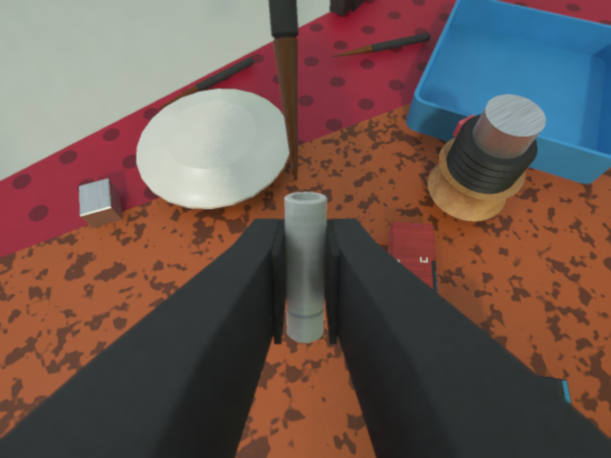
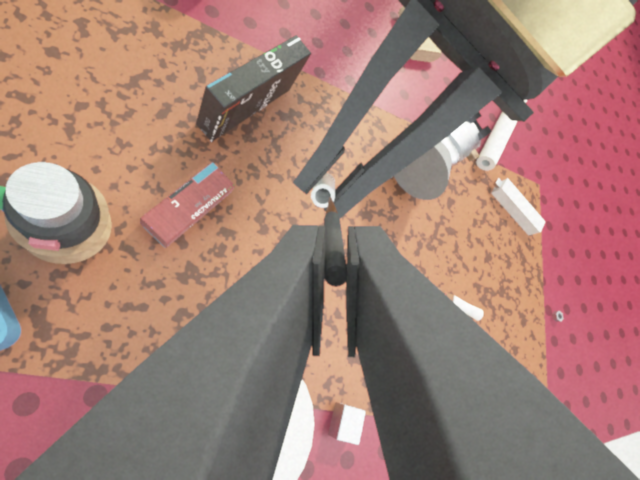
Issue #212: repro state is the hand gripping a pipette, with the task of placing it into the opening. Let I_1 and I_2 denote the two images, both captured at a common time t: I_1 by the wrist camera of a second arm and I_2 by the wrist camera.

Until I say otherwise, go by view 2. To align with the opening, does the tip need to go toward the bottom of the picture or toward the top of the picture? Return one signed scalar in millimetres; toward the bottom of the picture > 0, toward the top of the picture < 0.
+0.2
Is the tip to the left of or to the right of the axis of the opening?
right
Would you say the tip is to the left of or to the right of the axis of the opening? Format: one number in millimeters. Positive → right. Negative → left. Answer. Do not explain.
+3.7
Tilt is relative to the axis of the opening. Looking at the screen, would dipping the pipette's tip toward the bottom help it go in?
Yes
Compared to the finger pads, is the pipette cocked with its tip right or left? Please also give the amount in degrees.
left, 2°
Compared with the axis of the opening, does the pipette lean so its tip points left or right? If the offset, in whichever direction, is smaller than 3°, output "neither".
neither
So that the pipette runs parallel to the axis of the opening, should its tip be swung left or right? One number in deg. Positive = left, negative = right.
-2
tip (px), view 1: (295, 180)
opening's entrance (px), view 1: (305, 196)
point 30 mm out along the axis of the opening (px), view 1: (306, 71)
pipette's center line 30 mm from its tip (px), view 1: (285, 46)
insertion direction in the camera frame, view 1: [0.00, 0.94, 0.34]
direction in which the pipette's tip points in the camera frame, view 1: [0.06, 0.94, 0.32]
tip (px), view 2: (330, 197)
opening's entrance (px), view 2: (322, 196)
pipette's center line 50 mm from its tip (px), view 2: (333, 235)
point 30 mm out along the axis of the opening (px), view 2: (319, 210)
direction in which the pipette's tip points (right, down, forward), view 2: [0.01, -0.35, 0.93]
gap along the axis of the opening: 4.9 mm
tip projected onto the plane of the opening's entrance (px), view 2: (330, 195)
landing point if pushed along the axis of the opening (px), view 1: (295, 199)
